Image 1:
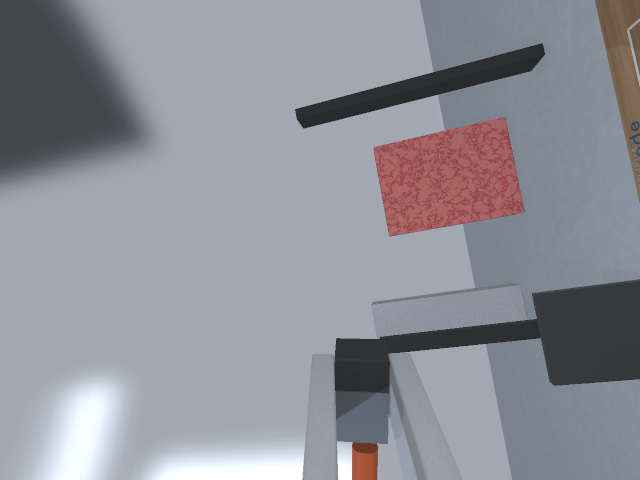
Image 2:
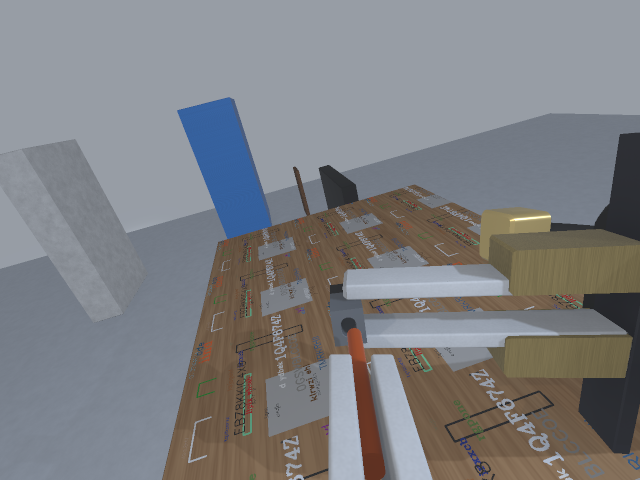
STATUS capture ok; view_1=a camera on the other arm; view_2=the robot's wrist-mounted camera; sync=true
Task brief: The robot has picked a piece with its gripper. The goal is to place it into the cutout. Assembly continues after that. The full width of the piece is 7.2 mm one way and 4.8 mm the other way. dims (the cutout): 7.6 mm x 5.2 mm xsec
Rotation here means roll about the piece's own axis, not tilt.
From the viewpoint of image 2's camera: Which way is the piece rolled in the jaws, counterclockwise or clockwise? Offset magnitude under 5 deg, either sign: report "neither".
Counterclockwise
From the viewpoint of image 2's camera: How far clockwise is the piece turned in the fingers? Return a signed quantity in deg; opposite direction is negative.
-8.2
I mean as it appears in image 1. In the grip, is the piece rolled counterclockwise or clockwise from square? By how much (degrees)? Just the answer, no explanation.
Clockwise, 8.2 deg
